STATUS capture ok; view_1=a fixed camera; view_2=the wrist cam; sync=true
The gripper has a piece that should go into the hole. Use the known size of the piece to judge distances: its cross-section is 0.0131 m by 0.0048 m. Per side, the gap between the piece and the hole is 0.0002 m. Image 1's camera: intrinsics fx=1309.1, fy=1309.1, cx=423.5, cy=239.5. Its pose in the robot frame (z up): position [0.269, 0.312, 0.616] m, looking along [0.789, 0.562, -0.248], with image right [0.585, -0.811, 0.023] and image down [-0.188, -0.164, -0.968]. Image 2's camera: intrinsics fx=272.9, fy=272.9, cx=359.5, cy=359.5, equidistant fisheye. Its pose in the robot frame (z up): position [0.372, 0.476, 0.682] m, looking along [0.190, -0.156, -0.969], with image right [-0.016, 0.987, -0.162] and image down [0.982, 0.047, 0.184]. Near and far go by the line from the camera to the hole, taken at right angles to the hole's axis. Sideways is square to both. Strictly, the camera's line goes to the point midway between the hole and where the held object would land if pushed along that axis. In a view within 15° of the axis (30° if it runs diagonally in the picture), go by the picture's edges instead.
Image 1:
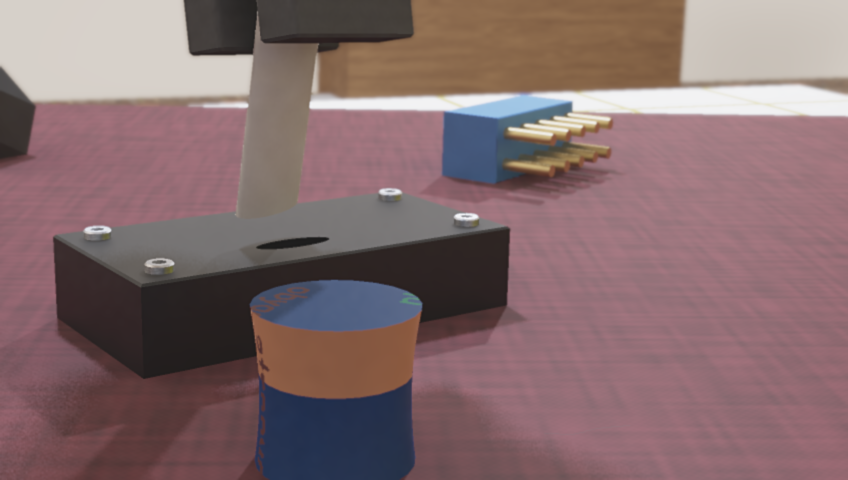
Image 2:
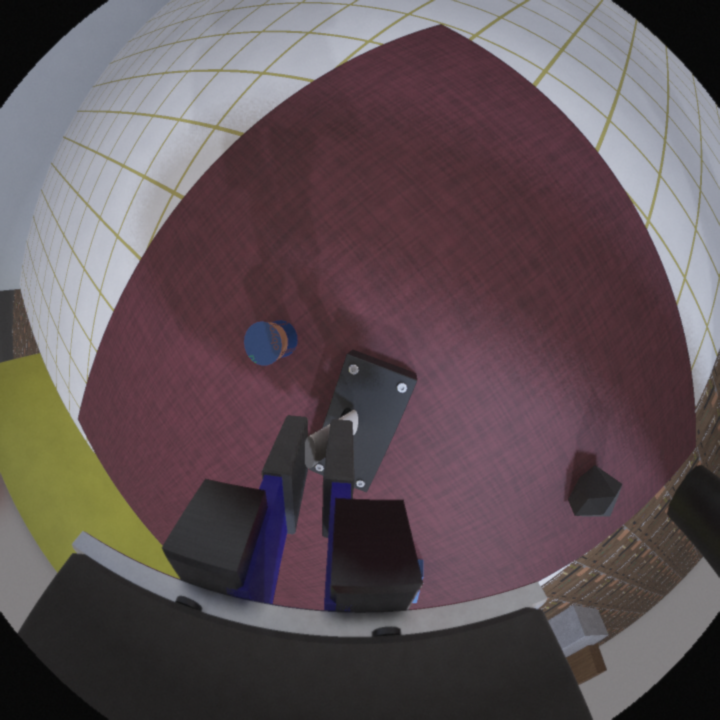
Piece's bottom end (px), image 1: [267, 208]
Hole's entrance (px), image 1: [293, 243]
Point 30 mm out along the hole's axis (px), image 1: [293, 59]
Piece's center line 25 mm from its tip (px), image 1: [284, 64]
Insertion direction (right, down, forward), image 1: [-0.02, 0.97, 0.25]
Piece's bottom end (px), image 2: [353, 423]
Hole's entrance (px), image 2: [344, 419]
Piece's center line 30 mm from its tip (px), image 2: [320, 445]
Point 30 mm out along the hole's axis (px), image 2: [328, 448]
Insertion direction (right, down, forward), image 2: [0.16, -0.18, 0.97]
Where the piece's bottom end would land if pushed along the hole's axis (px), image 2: [355, 418]
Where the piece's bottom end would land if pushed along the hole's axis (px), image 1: [267, 238]
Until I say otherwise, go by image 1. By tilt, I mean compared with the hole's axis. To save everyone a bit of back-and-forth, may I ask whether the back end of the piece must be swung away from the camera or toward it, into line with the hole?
Away
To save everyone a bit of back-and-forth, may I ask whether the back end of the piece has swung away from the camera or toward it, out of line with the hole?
Toward
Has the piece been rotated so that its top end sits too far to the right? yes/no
yes
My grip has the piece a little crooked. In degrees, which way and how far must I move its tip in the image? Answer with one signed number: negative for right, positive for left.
-7°
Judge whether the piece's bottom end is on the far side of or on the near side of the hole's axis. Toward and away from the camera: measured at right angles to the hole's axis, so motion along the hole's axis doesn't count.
Far side
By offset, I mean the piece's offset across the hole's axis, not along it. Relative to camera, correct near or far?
Near
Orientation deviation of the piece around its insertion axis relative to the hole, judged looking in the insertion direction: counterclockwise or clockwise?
counterclockwise
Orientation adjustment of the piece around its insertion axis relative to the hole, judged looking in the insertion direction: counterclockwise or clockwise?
clockwise
